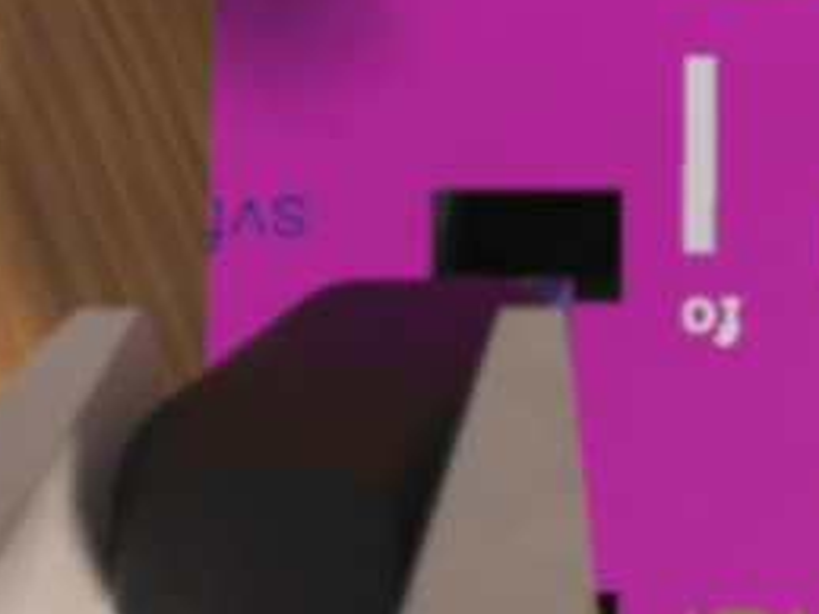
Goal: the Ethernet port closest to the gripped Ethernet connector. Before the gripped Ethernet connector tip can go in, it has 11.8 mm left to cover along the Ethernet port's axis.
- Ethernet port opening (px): [526, 246]
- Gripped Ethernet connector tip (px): [471, 335]
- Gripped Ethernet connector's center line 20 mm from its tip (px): [399, 418]
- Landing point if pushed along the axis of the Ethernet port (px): [509, 290]
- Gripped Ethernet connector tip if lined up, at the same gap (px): [489, 287]
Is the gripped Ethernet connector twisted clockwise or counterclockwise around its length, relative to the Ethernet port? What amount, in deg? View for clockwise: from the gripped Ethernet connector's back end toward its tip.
0°
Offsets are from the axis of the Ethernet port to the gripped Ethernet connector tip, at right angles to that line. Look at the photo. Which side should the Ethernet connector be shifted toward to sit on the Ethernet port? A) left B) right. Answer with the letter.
B
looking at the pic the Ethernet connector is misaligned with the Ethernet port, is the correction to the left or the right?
to the right
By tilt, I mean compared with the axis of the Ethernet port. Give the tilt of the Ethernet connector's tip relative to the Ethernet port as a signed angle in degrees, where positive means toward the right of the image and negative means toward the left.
-2°
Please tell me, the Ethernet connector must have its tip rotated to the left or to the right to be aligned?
To the right.
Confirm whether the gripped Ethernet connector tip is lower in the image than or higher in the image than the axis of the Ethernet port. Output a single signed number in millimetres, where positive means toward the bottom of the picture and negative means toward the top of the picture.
3
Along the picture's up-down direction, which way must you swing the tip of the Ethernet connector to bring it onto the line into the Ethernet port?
Upward
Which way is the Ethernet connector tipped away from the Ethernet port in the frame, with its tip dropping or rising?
dropping
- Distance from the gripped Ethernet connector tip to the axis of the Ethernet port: 3 mm
